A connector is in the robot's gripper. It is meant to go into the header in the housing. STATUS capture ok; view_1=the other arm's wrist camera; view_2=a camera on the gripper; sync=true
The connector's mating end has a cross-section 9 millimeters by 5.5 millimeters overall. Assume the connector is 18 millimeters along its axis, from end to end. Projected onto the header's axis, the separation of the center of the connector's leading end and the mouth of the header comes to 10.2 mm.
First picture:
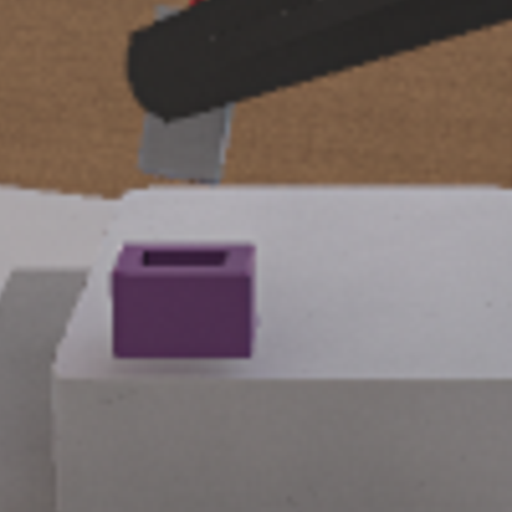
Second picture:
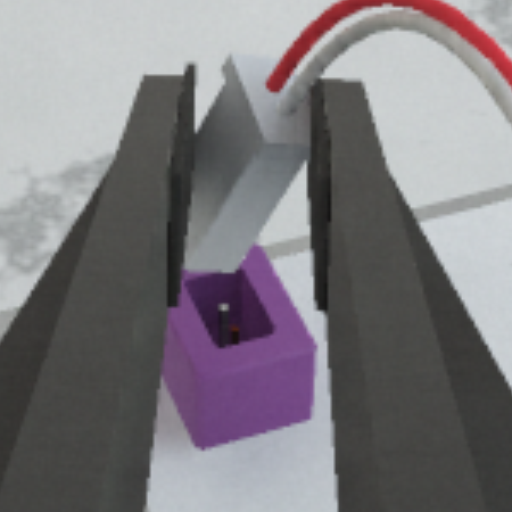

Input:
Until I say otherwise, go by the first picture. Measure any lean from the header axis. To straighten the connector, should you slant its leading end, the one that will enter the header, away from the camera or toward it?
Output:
away

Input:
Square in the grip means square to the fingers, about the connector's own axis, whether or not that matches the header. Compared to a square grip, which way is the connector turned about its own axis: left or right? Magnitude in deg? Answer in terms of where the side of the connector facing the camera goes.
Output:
Right, 19°

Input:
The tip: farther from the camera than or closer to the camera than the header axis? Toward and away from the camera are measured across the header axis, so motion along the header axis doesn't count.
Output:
Closer

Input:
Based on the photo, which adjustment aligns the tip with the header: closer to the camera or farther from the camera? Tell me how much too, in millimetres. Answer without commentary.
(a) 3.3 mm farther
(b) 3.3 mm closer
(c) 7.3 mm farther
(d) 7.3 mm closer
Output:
a

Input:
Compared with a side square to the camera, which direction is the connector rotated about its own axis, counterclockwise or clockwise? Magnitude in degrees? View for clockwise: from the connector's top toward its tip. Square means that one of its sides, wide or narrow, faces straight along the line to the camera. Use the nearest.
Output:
Hard to tell from this view: probably between 19° clockwise and 11° counterclockwise. A closer look or another angle would help.
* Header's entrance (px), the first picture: [184, 257]
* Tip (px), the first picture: [178, 178]
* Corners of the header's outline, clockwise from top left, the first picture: [144, 249], [228, 249], [224, 265], [138, 265]
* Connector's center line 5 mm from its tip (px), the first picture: [186, 133]
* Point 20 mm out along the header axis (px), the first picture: [179, 83]
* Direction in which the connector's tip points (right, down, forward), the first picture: [-0.18, 0.98, 0.01]
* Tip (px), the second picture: [196, 235]
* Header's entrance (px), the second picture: [229, 306]
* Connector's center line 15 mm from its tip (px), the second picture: [263, 123]
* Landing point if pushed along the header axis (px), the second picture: [196, 314]
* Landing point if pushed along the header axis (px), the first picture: [180, 266]
